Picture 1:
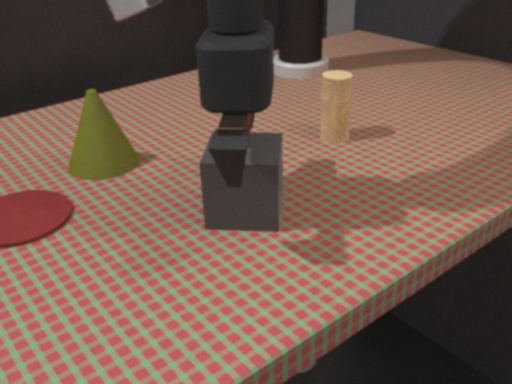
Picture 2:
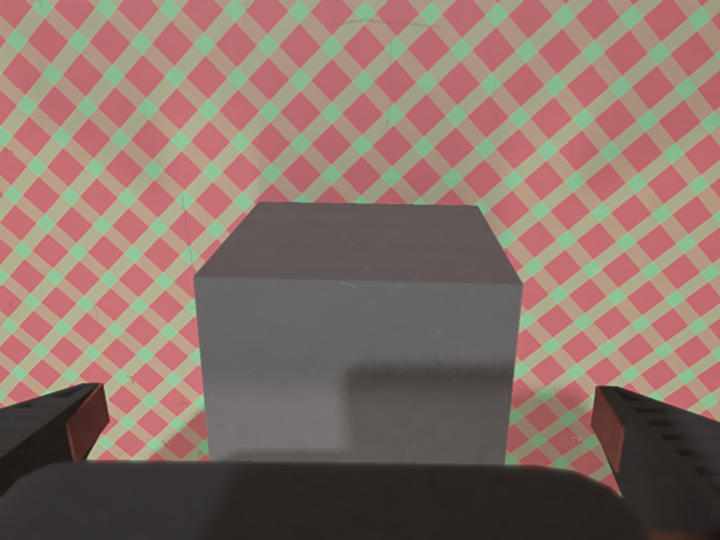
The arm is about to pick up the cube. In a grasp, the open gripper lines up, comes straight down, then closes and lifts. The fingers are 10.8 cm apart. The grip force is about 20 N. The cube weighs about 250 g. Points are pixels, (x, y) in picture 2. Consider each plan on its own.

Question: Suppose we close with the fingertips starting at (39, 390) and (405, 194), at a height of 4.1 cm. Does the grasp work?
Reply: No

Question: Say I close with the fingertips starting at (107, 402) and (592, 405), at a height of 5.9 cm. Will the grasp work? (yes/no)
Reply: yes
